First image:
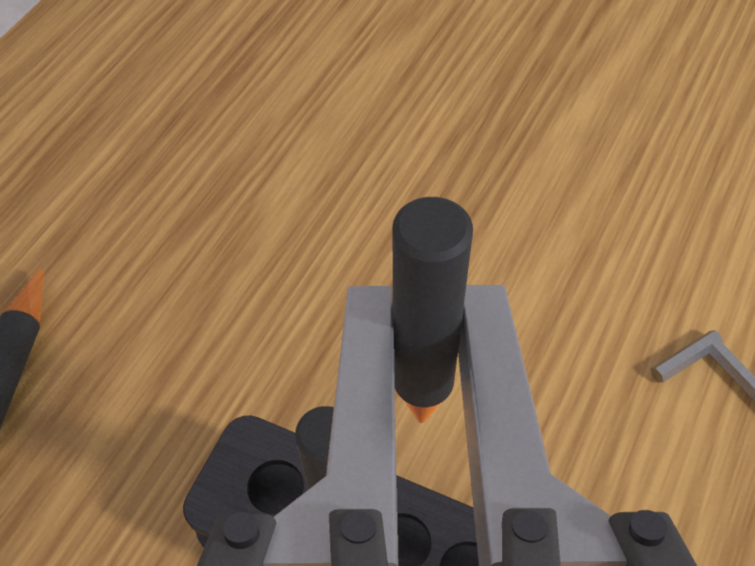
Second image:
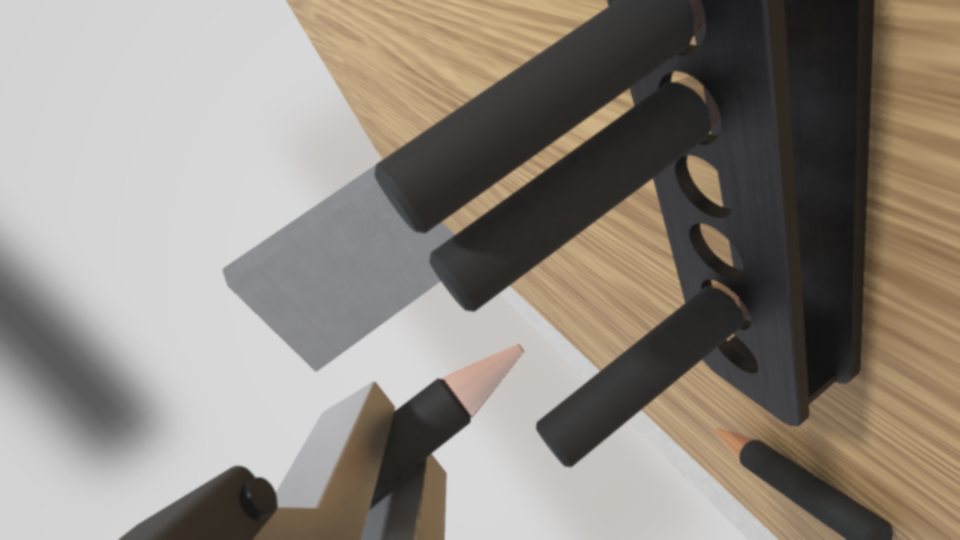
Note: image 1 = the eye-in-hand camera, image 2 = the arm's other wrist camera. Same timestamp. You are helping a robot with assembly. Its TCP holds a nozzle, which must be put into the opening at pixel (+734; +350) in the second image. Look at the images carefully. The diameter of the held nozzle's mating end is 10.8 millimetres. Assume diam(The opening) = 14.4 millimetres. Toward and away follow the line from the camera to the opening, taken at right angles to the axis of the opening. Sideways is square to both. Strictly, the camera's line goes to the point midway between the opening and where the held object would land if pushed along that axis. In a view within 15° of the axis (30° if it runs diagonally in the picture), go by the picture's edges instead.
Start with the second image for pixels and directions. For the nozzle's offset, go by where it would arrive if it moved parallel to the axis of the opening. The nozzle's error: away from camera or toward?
Toward the camera.
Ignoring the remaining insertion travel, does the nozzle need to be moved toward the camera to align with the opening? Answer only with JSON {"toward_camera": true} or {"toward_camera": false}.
{"toward_camera": false}
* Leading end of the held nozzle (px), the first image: [421, 418]
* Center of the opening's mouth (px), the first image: [275, 486]
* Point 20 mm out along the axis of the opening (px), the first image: [266, 457]
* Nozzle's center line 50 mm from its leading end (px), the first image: [428, 293]
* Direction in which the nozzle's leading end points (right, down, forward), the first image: [0.02, 0.54, 0.84]
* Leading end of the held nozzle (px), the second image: [521, 347]
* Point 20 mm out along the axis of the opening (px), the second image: [673, 400]
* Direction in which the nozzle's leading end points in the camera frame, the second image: [0.79, -0.59, 0.15]
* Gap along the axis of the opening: 43.7 mm
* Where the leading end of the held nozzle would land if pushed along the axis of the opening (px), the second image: [670, 232]
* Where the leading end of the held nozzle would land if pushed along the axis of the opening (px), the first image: [416, 489]
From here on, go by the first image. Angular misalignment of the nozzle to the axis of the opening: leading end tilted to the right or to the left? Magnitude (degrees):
0°
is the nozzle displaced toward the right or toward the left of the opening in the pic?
toward the right
